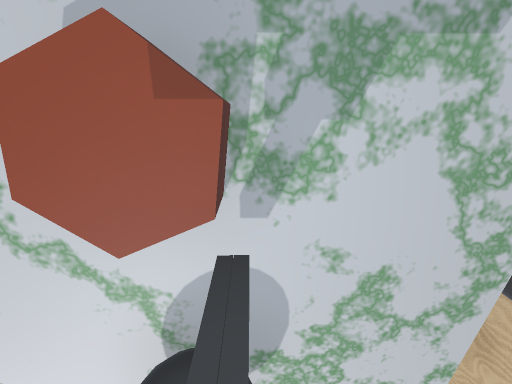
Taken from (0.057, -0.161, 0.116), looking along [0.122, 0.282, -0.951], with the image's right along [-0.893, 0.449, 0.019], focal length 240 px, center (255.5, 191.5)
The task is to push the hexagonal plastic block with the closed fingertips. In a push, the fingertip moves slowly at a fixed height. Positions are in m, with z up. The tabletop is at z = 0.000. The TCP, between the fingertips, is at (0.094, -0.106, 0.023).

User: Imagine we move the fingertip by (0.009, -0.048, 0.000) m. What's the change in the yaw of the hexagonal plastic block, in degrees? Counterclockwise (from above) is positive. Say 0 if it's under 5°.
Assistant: 0
